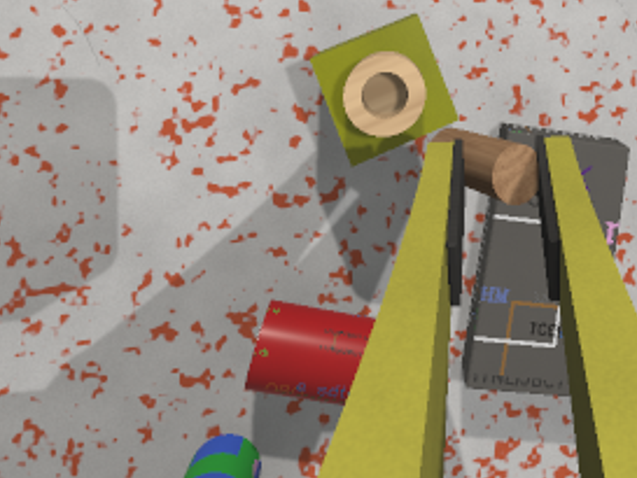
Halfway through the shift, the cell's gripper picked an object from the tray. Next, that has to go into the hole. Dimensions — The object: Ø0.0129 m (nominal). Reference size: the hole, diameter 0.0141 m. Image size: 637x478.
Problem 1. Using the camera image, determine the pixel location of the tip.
(449, 152)

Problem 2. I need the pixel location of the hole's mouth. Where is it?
(384, 95)

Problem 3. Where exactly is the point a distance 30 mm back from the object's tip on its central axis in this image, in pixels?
(505, 170)

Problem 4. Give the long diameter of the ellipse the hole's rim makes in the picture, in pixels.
48 px

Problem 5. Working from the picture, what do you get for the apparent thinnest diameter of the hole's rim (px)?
45 px

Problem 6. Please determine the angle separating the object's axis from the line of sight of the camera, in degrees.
26 deg

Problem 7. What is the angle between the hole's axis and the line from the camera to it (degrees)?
8 deg

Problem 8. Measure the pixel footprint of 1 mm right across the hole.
3.3

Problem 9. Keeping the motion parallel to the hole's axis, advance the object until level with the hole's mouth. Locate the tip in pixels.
(442, 131)

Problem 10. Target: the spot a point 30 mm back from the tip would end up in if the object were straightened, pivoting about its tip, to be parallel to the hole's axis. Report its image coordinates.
(460, 182)

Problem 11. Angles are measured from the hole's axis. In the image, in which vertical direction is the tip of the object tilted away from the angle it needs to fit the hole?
Down

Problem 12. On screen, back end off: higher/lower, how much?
Higher, 3°

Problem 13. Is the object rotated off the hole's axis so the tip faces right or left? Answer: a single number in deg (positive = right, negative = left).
-21

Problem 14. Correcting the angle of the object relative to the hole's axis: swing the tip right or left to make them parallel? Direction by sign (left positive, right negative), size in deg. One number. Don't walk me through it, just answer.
-21

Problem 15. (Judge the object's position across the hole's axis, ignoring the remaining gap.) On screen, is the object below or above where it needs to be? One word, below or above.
below

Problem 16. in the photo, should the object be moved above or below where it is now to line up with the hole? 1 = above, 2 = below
1

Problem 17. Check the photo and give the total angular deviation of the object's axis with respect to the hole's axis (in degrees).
21 deg
